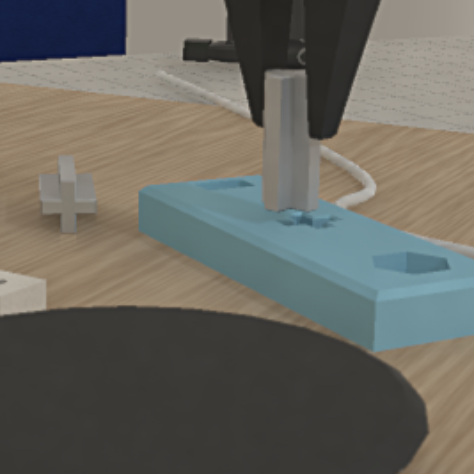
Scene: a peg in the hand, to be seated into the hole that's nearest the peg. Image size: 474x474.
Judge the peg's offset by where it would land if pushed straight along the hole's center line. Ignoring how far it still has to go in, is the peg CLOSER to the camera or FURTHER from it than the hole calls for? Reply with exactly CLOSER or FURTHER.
CLOSER
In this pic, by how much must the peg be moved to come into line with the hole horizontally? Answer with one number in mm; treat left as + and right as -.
-5 mm
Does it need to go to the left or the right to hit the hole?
right
